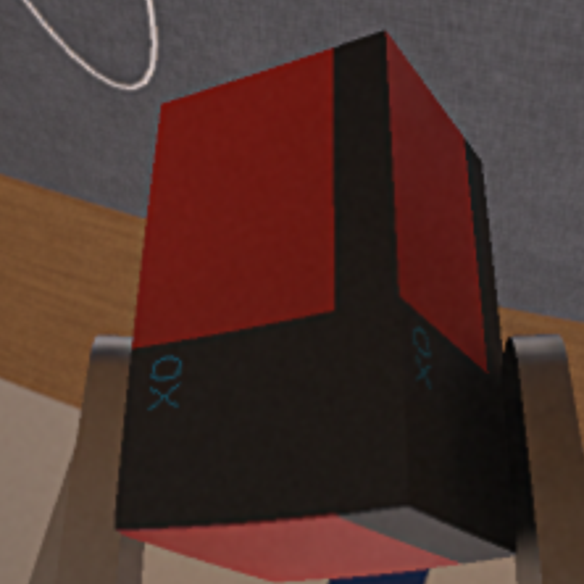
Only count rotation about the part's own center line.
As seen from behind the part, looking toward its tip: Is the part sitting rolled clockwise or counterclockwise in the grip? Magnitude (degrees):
Counterclockwise, 27°
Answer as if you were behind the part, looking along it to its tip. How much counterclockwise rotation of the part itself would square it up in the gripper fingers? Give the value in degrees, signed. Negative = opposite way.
-27
